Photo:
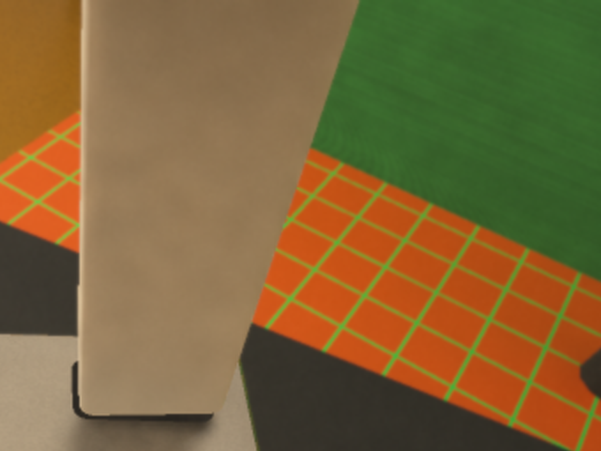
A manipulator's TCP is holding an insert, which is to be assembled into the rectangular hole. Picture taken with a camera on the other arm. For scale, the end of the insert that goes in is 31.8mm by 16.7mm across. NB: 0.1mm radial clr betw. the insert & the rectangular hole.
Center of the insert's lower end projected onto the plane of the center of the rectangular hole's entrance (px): (147, 390)
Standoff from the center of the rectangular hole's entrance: 2.5 mm
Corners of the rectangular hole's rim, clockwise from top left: (71, 358), (205, 363), (216, 422), (72, 418)
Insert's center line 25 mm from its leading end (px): (162, 304)
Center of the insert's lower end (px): (149, 383)
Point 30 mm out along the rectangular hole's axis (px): (169, 294)
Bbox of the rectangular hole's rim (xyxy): [71, 358, 216, 422]
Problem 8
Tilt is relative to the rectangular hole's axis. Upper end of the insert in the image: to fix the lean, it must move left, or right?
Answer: right
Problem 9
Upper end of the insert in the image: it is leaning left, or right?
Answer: left
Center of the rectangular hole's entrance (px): (141, 389)
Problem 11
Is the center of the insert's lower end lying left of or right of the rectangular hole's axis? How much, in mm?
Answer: 1.3 mm right
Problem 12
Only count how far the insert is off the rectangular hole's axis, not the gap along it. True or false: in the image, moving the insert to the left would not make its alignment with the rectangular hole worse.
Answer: True
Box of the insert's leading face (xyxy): [77, 354, 225, 415]
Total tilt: 5 degrees
